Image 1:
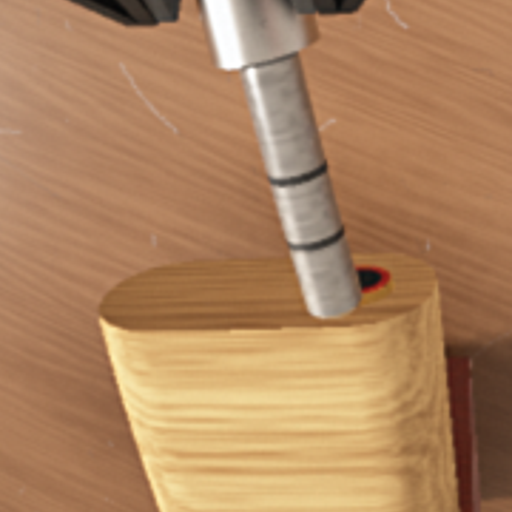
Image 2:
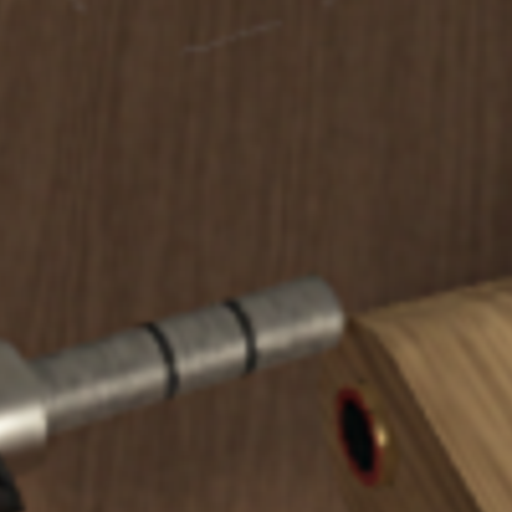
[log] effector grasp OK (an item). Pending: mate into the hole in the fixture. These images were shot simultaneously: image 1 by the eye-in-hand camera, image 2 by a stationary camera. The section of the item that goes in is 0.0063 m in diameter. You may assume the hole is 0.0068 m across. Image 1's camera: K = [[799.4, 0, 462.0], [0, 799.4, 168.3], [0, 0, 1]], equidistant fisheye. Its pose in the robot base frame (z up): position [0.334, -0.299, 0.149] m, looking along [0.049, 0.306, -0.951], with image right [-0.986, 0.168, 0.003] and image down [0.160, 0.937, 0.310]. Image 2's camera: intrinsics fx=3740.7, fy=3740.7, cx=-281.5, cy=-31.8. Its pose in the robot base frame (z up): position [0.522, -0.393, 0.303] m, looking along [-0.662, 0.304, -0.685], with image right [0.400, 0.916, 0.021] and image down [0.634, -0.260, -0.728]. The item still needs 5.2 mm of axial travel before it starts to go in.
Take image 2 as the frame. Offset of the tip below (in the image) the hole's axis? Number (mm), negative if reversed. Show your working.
Tip at x=329, y=308, hole at x=358, y=436
Gap along the axis ≈ 5.2 mm
Pushed straight in, it lands at x=386, y=295
Its miss has a component of 130.8 px toward the top of the picture
Scale that way ≈ 11.85 px/mm
Offset = 130.8 / 11.85 = 11.0 mm
=> -11.0
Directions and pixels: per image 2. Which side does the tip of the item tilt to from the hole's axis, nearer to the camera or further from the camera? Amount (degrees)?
further, 7°
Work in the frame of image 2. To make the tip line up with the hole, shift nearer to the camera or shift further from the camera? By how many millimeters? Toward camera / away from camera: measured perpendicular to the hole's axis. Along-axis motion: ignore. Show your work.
Image 2: tip at x=329, y=308, hole at x=358, y=436
Image 1: tip at x=337, y=308, hole at x=358, y=279
Let g be the gap along the axis, d the offset away from image 2's camera, and s the offset downward in image 2
s ≈ -11.0 mm
In image 2 it looks -0.5 mm out along the axis: 0.93 g + 0.37 d + 0.01 s = -0.5
In image 1 it looks -2.8 mm across the axis (right is positive): 0.73 d - 0.69 s = -2.8
Solving: g = 5.2 mm, d = -14.2 mm
=> further, 14.2 mm
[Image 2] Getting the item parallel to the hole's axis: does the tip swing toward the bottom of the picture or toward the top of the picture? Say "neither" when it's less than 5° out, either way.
neither
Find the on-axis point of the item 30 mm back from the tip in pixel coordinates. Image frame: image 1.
x=266, y=50
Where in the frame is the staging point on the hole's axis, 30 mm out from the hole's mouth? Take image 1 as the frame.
x=332, y=60
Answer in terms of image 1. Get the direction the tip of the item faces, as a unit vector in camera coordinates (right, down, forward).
[0.18, 0.92, 0.36]
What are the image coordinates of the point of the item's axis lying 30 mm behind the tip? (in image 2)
x=12, y=405
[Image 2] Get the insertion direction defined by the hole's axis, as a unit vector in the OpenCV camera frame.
[0.95, -0.19, 0.24]
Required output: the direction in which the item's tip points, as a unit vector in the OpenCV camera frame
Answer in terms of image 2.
[0.91, -0.23, 0.35]
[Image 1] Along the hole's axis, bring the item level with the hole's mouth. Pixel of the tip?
x=343, y=347
